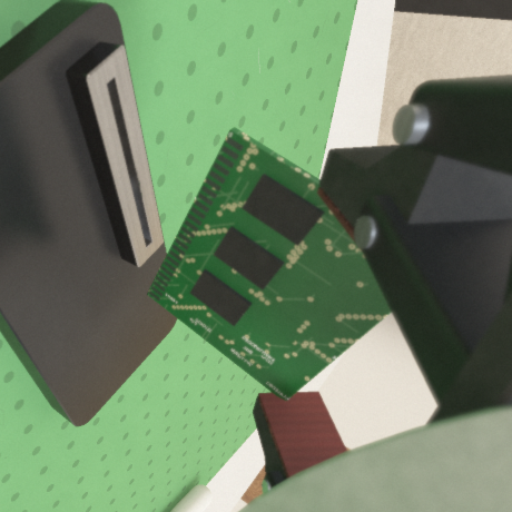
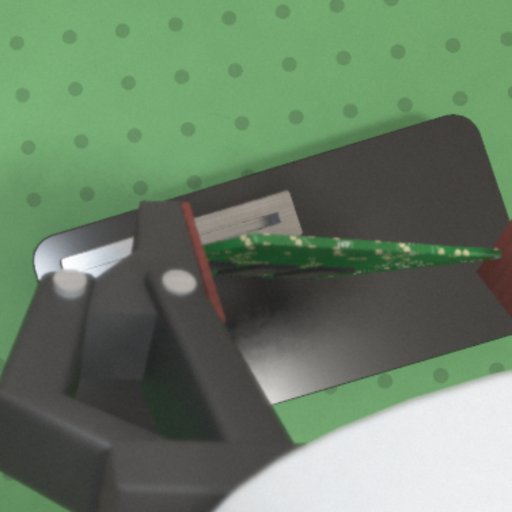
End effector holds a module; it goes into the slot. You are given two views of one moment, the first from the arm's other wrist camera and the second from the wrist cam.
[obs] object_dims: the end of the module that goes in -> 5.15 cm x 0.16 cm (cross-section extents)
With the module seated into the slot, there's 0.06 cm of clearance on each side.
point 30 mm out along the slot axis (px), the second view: x=215, y=240
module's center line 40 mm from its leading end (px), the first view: x=335, y=333
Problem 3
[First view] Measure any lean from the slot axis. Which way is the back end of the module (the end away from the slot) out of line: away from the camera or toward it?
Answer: Away from the camera
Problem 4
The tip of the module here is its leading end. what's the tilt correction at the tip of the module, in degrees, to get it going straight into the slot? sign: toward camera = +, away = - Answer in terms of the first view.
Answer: -16°
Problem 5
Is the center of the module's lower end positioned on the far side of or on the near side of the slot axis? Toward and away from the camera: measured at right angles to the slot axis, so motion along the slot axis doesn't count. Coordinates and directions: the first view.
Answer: near side
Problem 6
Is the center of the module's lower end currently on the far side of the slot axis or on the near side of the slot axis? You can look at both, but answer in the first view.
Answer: near side
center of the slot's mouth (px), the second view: x=181, y=246
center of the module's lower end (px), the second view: x=219, y=272
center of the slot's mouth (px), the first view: x=133, y=174
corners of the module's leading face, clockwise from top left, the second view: x=119, y=264, x=309, y=272, x=310, y=279, x=120, y=271
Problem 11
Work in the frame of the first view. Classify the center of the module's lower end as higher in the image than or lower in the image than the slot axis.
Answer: lower
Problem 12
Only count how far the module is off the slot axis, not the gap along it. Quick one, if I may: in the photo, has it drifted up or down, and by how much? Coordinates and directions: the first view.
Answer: Down, 6.7 mm
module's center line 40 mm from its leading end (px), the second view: x=369, y=249
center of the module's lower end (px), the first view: x=182, y=224
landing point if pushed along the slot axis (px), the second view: x=195, y=272
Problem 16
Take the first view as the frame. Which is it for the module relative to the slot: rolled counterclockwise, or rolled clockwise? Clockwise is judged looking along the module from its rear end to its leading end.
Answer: clockwise
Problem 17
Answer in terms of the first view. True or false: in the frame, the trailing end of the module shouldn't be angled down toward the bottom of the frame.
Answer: True
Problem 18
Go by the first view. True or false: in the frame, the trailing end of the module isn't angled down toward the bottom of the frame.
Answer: False
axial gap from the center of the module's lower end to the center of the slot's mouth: 20.9 mm
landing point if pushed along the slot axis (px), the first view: x=115, y=197
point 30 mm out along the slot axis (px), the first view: x=236, y=211
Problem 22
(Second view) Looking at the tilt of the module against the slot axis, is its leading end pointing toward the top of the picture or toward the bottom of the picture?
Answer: down
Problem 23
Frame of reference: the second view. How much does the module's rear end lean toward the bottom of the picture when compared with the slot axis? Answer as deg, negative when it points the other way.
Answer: -5
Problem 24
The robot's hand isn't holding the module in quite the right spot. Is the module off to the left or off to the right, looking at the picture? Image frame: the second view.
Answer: It's off to the right.
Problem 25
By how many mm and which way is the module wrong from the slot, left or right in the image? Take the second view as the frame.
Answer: 3.6 mm right
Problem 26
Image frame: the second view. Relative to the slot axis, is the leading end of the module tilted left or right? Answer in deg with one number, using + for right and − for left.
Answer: -20
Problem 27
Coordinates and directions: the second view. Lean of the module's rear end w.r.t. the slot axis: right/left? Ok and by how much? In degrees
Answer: right, 20°
